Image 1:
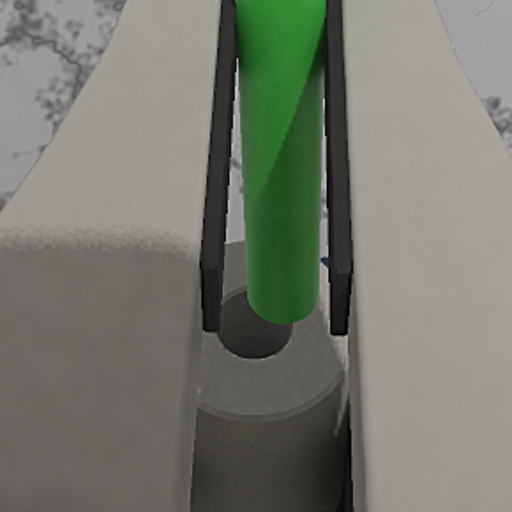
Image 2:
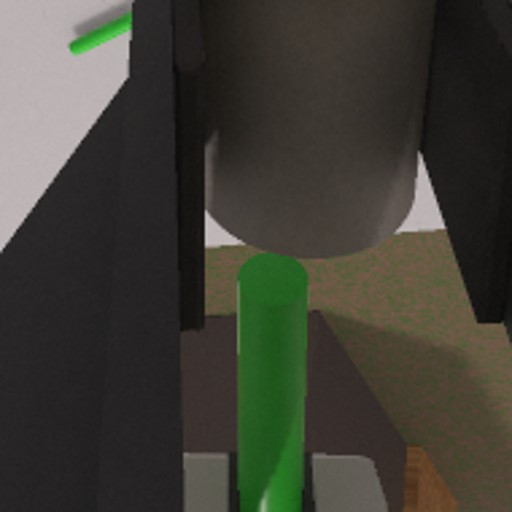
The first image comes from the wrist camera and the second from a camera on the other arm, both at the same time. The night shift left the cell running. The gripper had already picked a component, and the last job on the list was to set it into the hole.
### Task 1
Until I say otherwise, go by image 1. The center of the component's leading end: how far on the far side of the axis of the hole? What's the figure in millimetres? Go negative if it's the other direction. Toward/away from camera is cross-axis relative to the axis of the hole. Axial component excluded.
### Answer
-3
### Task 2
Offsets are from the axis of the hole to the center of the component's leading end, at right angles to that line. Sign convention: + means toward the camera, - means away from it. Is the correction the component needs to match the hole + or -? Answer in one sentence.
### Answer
The correction is -.
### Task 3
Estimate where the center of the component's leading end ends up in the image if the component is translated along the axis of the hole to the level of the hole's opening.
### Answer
[281, 349]
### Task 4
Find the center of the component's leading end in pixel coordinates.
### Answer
[283, 291]
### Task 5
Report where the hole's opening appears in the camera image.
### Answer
[254, 322]
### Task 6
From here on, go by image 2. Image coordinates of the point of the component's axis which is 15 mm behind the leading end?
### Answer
[271, 406]
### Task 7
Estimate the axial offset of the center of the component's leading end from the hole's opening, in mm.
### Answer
8
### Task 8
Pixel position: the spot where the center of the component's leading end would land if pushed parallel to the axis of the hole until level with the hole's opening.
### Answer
[276, 202]
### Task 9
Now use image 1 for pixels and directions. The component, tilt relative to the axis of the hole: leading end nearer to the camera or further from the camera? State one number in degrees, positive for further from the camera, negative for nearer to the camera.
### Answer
1
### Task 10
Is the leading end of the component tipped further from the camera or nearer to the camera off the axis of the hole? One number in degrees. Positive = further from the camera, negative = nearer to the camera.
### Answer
1
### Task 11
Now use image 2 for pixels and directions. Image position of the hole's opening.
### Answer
[304, 180]
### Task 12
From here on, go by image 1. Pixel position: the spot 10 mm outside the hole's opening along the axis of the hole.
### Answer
[254, 248]
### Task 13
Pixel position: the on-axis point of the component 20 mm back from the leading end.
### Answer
[281, 119]
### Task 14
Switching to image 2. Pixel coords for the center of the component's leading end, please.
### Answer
[272, 278]
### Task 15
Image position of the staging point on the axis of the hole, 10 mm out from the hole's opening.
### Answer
[299, 272]
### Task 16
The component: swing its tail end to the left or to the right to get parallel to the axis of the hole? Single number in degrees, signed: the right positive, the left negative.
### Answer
-1
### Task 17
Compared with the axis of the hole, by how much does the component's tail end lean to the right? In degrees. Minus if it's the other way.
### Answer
1
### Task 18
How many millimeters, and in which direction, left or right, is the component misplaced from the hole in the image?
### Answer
2 mm, left
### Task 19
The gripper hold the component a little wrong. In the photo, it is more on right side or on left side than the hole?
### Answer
Left side
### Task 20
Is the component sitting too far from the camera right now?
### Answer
No
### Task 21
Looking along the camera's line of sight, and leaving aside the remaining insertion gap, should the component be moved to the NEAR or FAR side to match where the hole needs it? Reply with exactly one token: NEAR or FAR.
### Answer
FAR
